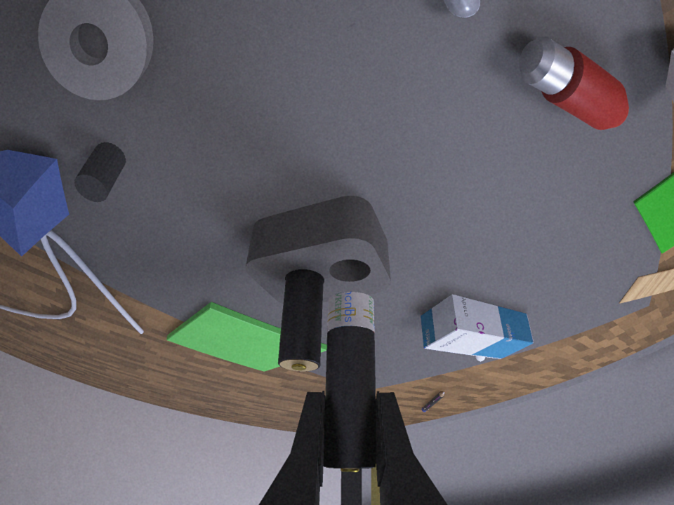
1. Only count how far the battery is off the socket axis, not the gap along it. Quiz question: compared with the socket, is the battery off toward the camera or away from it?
Toward it

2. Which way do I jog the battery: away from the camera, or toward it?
away

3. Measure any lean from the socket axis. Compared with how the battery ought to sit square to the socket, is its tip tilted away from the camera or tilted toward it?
Toward it
